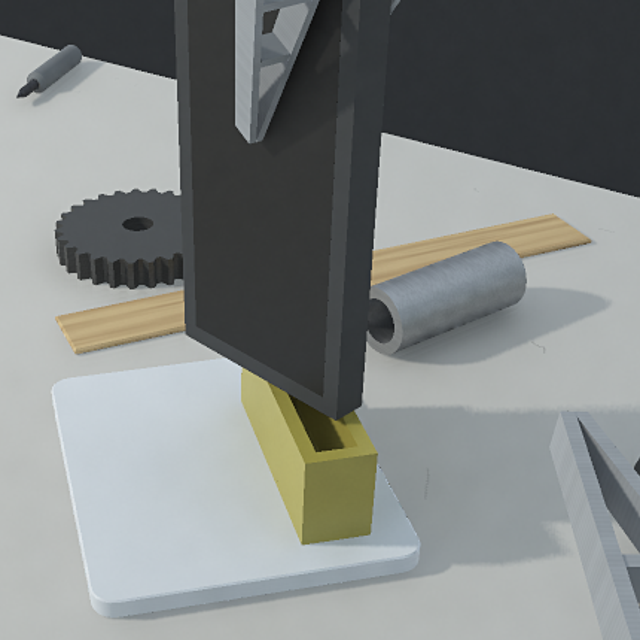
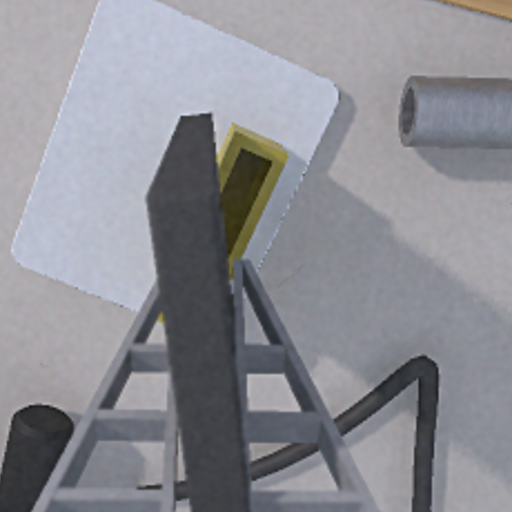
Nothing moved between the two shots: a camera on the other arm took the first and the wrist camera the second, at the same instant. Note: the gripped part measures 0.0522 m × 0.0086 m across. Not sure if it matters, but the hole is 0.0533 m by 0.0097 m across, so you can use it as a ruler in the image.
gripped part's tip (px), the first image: [269, 371]
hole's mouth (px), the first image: [304, 384]
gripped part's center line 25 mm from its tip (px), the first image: [270, 279]
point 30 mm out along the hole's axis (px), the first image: [308, 272]
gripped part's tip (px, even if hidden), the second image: [207, 208]
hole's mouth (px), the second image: [218, 240]
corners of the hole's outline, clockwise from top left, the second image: [241, 147], [273, 161], [197, 325], [167, 313]
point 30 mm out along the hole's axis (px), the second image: [220, 271]
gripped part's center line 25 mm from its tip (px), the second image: [207, 229]
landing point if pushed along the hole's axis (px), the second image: [207, 207]
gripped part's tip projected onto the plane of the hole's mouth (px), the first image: [269, 371]
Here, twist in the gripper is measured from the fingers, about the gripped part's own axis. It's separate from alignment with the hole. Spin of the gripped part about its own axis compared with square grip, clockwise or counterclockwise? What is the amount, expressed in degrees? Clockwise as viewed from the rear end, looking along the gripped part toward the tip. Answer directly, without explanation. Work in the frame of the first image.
7° counterclockwise
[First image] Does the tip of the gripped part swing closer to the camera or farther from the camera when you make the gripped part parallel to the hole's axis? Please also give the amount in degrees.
0°
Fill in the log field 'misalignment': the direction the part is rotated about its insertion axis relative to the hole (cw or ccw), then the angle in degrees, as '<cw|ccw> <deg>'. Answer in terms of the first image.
ccw 30
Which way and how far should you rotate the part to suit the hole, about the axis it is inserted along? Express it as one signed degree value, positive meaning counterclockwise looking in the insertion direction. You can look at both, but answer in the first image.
-30°
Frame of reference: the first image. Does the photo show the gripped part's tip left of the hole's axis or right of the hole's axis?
left
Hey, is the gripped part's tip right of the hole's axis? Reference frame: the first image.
no
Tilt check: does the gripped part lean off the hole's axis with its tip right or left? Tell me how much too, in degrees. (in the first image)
0°
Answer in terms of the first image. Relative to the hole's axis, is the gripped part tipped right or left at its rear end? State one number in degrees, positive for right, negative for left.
0
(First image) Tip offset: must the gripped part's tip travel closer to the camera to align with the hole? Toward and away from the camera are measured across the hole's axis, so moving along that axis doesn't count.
yes
